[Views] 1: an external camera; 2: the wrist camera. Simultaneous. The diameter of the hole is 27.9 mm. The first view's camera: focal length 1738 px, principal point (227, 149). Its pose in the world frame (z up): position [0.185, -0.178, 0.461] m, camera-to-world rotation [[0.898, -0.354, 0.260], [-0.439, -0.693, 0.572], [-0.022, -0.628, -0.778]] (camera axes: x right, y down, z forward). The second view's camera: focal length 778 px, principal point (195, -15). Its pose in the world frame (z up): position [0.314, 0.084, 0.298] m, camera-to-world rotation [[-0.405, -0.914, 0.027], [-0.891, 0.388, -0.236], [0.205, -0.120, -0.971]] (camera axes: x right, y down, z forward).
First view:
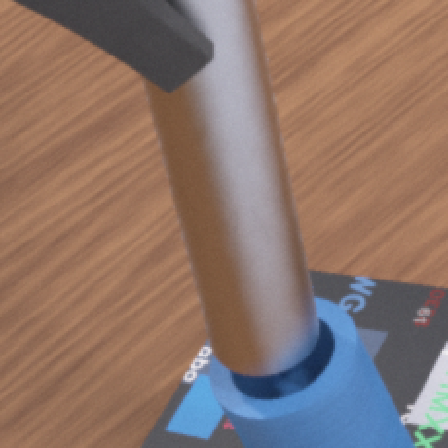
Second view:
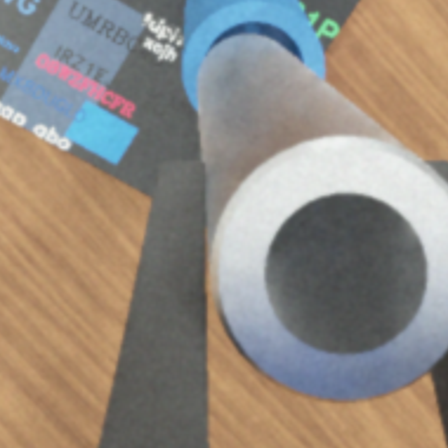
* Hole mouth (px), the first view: (282, 355)
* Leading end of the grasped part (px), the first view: (264, 334)
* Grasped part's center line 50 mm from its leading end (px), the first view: (230, 184)
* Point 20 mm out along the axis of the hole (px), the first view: (253, 302)
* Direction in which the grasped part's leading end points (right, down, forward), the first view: [0.17, 0.75, 0.63]
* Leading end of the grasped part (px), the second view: (248, 85)
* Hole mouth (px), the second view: (253, 70)
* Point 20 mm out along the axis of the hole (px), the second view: (259, 96)
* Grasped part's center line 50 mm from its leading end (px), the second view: (267, 122)
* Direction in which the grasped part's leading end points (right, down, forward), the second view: [-0.01, -0.02, 1.00]
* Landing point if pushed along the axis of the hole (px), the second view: (246, 76)
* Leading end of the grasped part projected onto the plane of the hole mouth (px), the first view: (274, 352)
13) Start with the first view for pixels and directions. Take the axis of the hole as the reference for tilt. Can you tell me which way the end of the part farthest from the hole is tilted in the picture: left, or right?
Right
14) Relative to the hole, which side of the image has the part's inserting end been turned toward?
Left
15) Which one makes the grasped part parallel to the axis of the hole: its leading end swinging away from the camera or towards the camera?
Towards
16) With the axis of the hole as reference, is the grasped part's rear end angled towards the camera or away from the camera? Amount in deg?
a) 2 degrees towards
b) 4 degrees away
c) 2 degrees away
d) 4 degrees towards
d
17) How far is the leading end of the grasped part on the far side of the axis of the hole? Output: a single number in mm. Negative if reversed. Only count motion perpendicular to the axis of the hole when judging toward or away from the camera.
2.4
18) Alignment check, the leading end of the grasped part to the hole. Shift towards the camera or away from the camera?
Towards
